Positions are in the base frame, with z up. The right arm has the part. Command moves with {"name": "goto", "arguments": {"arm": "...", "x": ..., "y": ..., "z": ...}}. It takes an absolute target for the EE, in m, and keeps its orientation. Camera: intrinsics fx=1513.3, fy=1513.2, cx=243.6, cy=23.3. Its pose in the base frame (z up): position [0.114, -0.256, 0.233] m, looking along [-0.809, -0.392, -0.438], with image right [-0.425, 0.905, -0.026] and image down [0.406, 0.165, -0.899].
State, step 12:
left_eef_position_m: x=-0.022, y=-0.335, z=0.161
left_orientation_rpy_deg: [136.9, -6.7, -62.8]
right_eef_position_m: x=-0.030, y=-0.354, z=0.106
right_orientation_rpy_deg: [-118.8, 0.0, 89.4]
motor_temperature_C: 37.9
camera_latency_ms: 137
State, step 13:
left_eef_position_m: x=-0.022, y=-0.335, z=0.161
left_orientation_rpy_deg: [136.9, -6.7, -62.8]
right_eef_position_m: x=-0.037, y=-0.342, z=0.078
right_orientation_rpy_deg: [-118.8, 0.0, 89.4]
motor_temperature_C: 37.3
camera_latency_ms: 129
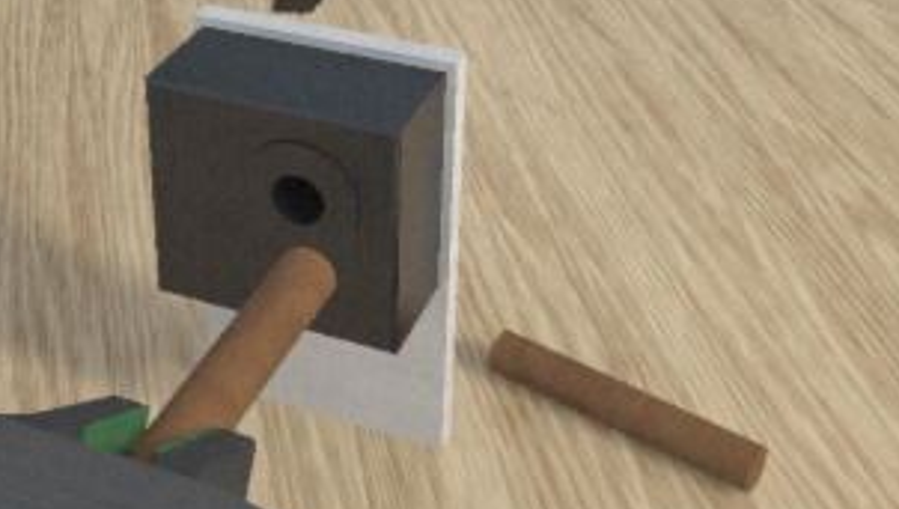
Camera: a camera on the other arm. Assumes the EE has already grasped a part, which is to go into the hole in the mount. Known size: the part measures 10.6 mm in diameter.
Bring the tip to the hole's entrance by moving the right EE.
{"name": "goto", "arguments": {"arm": "right", "x": -0.061, "y": -0.354, "z": 0.076}}
